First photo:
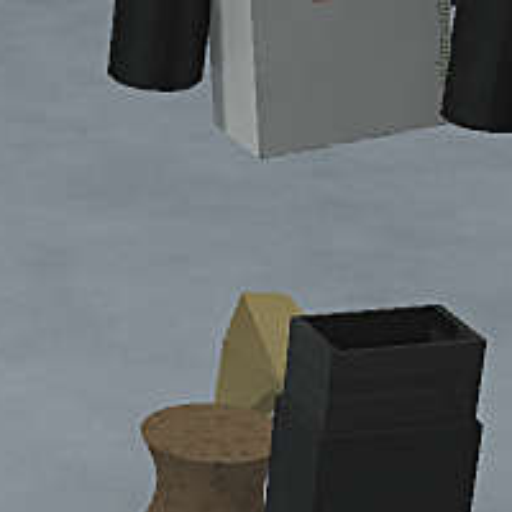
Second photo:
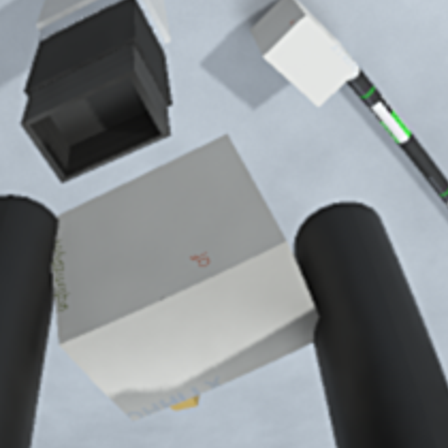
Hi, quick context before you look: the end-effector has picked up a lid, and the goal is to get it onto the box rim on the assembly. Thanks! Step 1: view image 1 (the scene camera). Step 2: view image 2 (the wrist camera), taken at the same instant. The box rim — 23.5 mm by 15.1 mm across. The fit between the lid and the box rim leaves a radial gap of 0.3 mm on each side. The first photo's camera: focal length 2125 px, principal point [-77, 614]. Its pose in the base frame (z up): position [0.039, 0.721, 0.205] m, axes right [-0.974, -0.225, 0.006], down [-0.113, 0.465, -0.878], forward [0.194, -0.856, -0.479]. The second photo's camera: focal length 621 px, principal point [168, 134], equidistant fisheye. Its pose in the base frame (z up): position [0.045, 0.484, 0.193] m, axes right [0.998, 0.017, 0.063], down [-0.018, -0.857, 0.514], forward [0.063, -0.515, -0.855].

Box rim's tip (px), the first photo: [387, 328]
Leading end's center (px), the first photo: [330, 125]
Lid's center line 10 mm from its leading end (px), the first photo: [327, 52]
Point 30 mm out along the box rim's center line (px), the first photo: [411, 120]
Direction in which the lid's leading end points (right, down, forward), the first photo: [0.13, 0.88, 0.47]
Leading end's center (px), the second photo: [163, 222]
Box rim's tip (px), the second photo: [95, 129]
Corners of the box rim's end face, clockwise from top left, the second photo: [20, 124], [134, 69], [171, 135], [61, 184]
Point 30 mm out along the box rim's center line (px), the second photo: [88, 237]
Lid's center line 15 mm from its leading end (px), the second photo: [186, 295]
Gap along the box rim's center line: 29 mm
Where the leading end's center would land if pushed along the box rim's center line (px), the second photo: [154, 121]
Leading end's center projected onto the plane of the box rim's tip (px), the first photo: [310, 325]
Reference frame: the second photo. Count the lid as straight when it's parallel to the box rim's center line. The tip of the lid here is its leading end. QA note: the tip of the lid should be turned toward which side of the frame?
Right
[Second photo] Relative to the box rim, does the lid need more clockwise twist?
No.
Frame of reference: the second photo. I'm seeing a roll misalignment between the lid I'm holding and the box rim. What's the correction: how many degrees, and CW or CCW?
1.9° CCW
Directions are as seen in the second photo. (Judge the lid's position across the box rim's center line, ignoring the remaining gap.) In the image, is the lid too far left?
No
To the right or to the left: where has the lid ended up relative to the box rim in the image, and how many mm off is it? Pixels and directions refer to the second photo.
To the right, 11 mm
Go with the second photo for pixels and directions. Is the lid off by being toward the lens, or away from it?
Toward the lens, 2 mm.
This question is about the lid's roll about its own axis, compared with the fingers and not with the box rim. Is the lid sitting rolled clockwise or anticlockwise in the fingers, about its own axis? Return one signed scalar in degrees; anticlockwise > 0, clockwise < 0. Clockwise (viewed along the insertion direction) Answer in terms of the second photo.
25.8
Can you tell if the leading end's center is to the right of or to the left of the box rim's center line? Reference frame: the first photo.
Left
